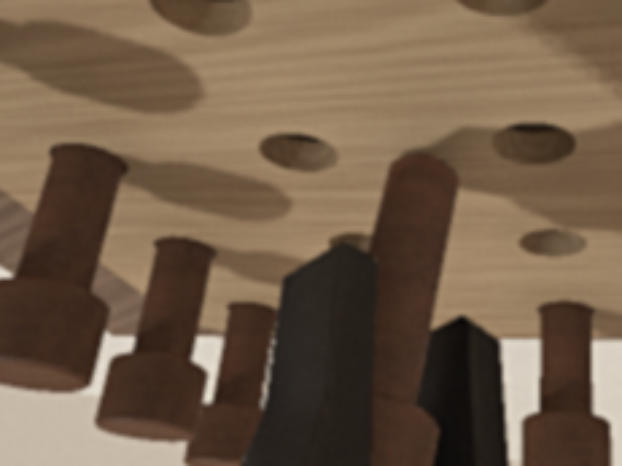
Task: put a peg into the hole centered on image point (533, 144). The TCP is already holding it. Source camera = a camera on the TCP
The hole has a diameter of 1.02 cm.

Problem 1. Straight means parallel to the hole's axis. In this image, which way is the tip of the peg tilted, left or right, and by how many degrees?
Right, 6 degrees
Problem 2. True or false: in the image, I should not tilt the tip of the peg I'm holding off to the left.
False
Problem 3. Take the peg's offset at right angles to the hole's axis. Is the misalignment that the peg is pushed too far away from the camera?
Yes
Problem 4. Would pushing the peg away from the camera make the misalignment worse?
Yes
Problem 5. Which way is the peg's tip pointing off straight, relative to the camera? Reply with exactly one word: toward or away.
away
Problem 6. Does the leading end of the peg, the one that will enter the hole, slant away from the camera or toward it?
away
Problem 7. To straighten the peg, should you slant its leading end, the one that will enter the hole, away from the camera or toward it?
toward
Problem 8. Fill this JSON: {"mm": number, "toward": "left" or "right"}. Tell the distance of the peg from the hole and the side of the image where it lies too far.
{"mm": 13.0, "toward": "left"}
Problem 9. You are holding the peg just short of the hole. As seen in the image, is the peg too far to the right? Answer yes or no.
No
